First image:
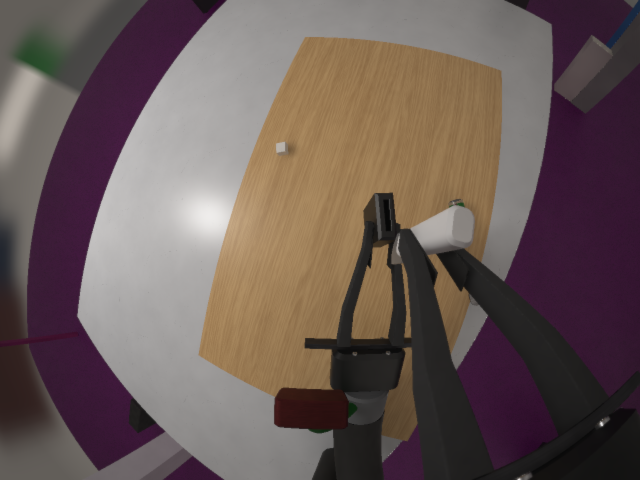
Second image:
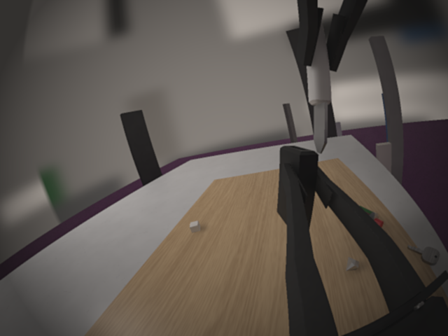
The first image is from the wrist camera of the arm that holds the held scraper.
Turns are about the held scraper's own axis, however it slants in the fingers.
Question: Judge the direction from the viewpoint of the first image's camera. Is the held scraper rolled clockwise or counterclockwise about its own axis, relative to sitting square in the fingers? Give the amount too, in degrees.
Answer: Clockwise, 15.1 deg
